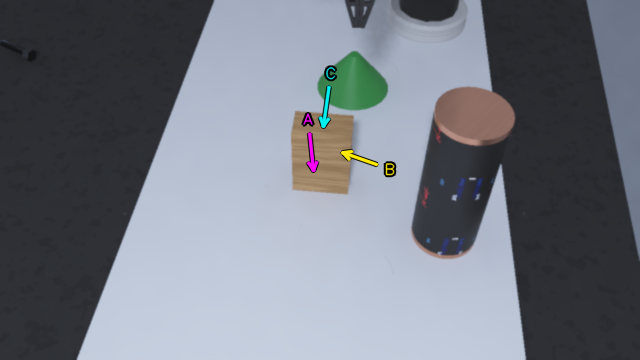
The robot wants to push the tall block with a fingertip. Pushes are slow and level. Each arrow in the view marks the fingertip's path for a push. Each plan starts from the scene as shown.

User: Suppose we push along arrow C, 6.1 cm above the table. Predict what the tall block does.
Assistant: It starts to tip over.

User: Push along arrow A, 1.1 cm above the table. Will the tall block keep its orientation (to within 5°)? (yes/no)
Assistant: no
